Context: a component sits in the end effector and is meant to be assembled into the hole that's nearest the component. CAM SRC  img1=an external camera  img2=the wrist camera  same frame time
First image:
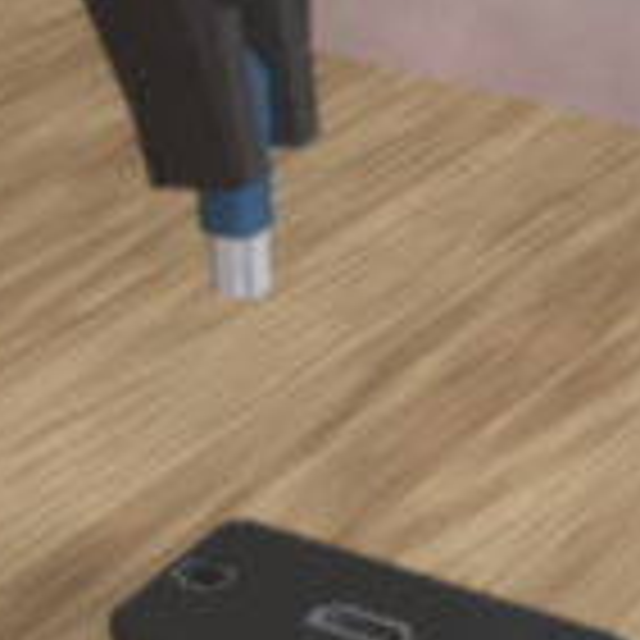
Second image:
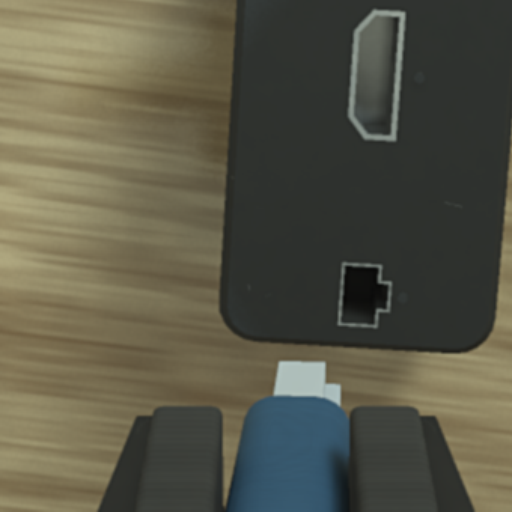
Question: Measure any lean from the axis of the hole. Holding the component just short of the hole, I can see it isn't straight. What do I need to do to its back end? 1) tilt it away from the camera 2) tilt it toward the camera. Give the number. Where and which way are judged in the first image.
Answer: 2
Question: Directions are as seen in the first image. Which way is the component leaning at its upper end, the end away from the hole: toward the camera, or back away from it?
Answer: Back away from it
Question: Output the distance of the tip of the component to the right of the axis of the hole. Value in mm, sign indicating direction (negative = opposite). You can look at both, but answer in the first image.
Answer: 12
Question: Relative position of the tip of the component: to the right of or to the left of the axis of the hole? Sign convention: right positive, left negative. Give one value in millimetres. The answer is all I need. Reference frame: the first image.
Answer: 12
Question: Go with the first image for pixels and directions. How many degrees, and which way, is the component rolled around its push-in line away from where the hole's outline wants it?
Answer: 4° counterclockwise.
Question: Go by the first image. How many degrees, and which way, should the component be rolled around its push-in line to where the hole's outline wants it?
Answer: 4° clockwise.
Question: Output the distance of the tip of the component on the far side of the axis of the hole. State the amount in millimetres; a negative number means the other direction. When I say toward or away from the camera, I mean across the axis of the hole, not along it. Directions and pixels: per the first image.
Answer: 7
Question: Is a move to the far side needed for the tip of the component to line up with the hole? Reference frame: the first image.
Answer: no
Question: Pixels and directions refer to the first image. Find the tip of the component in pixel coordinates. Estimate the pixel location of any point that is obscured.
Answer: (240, 290)
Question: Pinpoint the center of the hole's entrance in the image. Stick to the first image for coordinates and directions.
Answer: (203, 574)
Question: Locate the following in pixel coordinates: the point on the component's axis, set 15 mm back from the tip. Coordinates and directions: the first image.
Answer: (236, 227)
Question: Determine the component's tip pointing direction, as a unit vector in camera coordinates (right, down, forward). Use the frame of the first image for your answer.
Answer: [0.02, 0.88, 0.47]
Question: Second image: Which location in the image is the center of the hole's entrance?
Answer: (359, 295)
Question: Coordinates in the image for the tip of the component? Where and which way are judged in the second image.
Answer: (302, 399)
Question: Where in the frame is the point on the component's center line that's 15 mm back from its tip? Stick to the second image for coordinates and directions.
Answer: (296, 447)
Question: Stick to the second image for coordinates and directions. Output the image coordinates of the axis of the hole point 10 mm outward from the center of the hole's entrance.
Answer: (362, 311)
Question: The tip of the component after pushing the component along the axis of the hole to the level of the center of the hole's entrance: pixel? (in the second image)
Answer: (297, 263)
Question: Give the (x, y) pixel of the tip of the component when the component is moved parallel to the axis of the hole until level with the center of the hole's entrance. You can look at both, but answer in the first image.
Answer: (253, 555)
